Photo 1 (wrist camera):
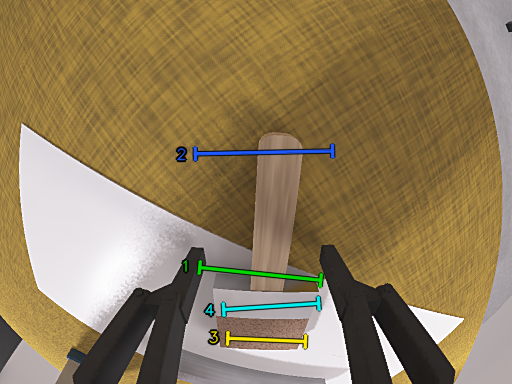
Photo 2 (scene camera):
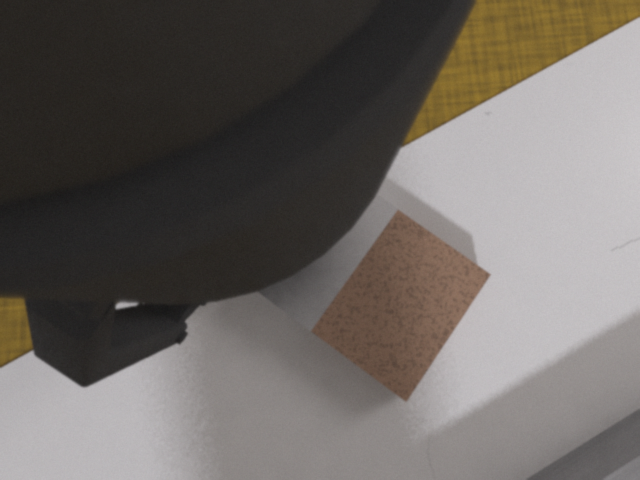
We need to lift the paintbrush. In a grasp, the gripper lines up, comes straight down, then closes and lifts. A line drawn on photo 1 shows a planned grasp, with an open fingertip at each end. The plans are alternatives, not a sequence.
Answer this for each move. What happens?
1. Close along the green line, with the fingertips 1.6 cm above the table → The fingers miss it, and close on air.
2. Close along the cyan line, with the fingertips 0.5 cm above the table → A finger hits the paintbrush on the way in.
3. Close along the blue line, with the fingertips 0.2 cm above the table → It's held firmly, and lifts cleanly.
